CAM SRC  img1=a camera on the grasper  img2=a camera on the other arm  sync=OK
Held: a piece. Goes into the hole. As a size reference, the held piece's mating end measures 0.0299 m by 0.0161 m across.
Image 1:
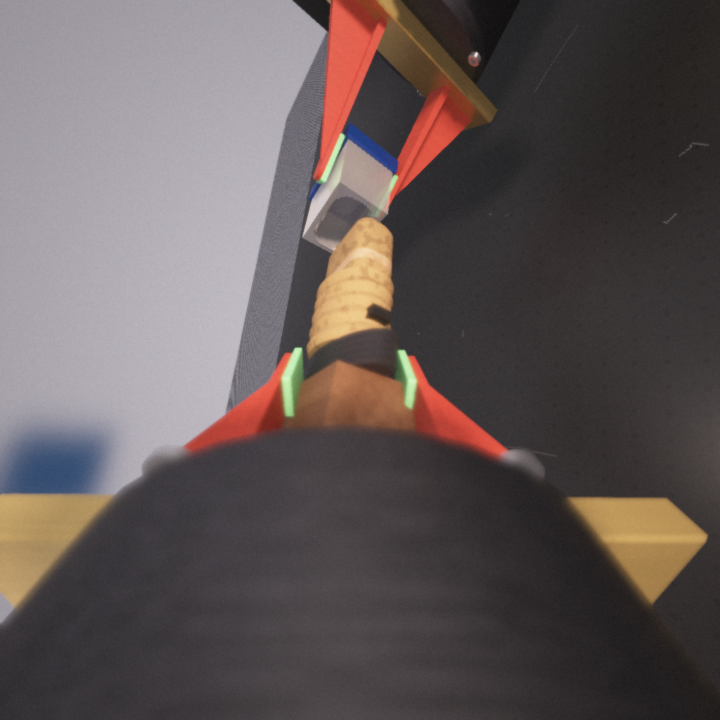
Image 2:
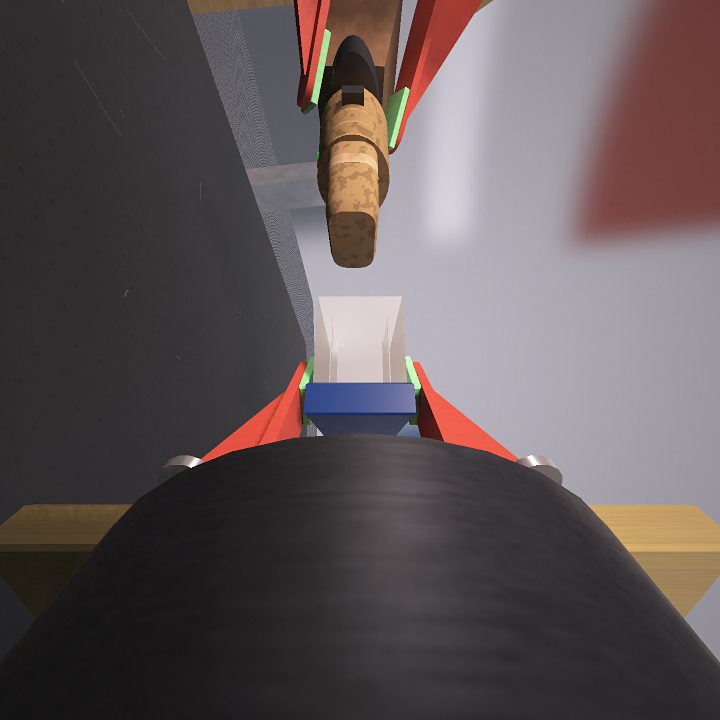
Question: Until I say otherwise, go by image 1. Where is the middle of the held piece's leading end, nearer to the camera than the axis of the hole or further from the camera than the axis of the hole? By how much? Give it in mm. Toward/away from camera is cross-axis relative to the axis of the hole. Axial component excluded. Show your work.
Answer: Image 1: leading end at [360, 244], hole at [342, 226]
Image 2: leading end at [352, 243], hole at [360, 327]
Let g be the gap along the axis, d the offset away from image 1's camera, and s the offset to the right in image 1
s ≈ 9.1 mm
In image 1 it looks 4.7 mm out along the axis: 0.7 g + 0.71 d - 0.03 s = 4.7
In image 2 it looks 27.3 mm out along the axis: 0.88 g - 0.43 d + 0.19 s = 27.3
Solving: g = 21.9 mm, d = -14.6 mm
Answer: nearer, 14.6 mm

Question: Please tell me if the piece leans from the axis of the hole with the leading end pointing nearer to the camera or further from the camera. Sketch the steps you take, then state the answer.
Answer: If it were straight, the piece would be seen about 47° from end-on
It's seen about 44° from end-on
Its tail end leans 47 - 44 = 3° nearer to the camera, so its leading end points further from the camera
Answer: further

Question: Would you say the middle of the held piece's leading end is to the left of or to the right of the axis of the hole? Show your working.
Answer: Leading end at [360, 244], hole at [342, 226]
Gap along the axis ≈ 21.9 mm
Pushed straight in, it lands at [366, 205]
Its miss has a component of 20.3 px to the right
Scale that way ≈ 2.25 px/mm
Offset = 20.3 / 2.25 = 9.0 mm
Answer: right

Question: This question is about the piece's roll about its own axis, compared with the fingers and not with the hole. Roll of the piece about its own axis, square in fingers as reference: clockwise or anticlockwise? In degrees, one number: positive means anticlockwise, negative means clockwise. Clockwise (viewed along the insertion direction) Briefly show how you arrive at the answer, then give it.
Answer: Across its leading end, its midline runs from [345, 236] to [374, 253]
Square in the fingers, that would run from [342, 243] to [377, 246]
So it's rolled about 31° clockwise
Answer: -31

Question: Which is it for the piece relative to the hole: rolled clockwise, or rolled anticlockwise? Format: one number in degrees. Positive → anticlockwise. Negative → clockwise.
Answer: 0

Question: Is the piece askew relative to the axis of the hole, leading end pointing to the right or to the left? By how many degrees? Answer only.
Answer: left, 1 deg
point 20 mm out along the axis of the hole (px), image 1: [335, 260]
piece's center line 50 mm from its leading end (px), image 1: [346, 357]
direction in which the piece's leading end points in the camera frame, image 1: [0.09, -0.90, 0.42]
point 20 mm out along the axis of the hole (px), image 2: [360, 280]
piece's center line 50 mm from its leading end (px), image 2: [354, 134]
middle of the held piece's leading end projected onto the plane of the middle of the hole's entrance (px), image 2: [352, 300]

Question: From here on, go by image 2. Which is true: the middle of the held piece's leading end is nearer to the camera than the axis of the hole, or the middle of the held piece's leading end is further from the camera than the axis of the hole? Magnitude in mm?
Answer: nearer, 17.0 mm

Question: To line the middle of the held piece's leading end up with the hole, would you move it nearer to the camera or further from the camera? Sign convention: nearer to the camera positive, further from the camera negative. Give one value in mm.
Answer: -17.0
